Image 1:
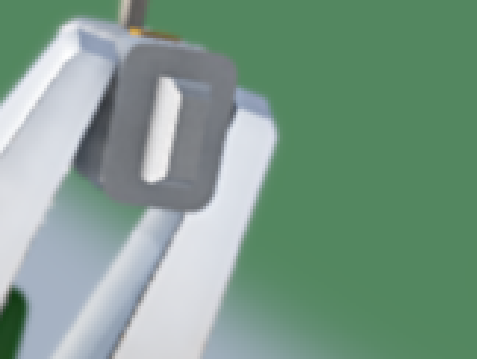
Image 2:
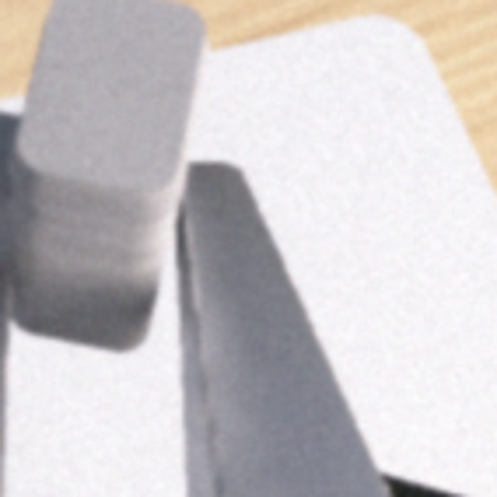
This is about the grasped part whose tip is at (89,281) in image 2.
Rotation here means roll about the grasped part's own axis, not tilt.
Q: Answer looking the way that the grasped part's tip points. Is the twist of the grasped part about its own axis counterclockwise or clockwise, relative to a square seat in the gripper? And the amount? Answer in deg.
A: clockwise, 11°
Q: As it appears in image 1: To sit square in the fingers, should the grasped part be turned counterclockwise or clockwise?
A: clockwise
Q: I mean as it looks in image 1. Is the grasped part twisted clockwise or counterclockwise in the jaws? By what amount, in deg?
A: counterclockwise, 11°
